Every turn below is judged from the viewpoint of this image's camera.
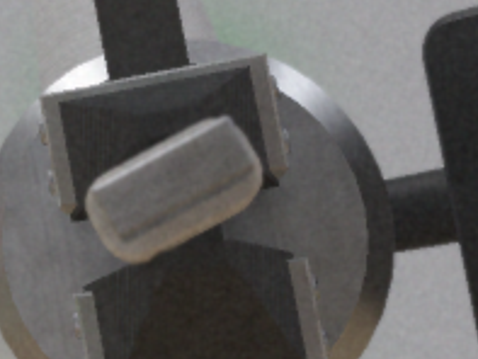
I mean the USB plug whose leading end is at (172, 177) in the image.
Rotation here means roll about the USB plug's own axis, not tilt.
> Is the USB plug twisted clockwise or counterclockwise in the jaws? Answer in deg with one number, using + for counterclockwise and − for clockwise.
19

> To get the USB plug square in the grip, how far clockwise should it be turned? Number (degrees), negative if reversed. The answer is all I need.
19
